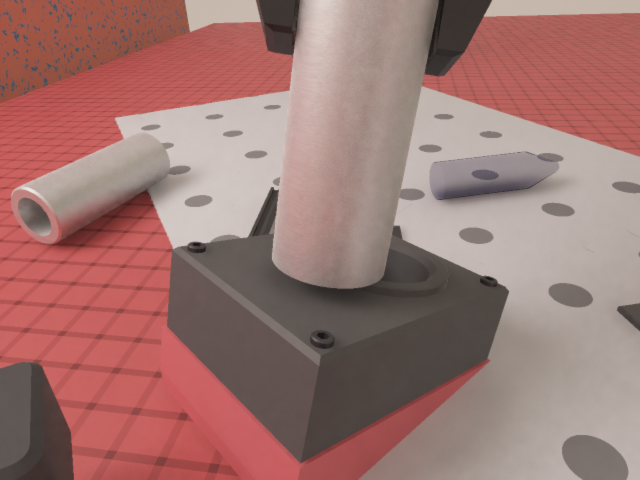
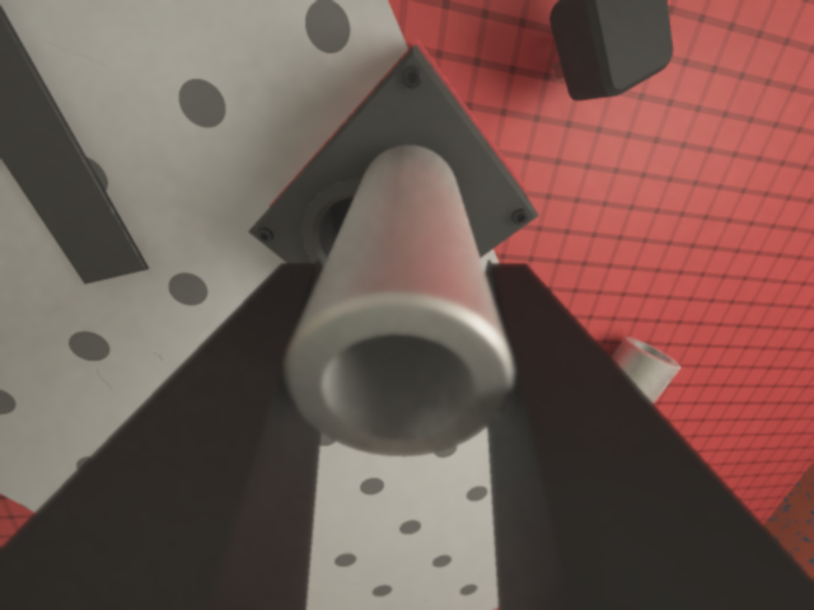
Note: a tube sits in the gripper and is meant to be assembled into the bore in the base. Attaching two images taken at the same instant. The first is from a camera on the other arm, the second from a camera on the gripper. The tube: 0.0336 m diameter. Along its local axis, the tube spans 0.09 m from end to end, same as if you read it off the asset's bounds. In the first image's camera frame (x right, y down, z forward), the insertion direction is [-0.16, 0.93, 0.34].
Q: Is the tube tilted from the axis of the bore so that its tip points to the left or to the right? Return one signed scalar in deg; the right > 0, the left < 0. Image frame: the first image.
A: +1

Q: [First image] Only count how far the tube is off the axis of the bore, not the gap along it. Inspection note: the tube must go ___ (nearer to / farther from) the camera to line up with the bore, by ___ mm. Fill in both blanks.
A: Farther from, 21.5 mm

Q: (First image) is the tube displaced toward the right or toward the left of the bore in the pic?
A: toward the left

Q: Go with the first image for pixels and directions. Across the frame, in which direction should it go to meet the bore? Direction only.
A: right

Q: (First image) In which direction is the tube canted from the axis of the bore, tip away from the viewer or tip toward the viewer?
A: away
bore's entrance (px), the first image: (380, 257)
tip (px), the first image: (328, 261)
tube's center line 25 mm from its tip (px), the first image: (340, 180)
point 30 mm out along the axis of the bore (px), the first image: (399, 171)
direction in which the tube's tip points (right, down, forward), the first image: [-0.13, 0.92, 0.36]
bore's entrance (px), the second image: (362, 242)
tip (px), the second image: (409, 197)
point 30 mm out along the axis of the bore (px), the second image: (348, 283)
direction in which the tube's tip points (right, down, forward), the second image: [0.00, -0.57, 0.82]
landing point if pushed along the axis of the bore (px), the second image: (409, 193)
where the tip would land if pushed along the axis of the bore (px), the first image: (326, 272)
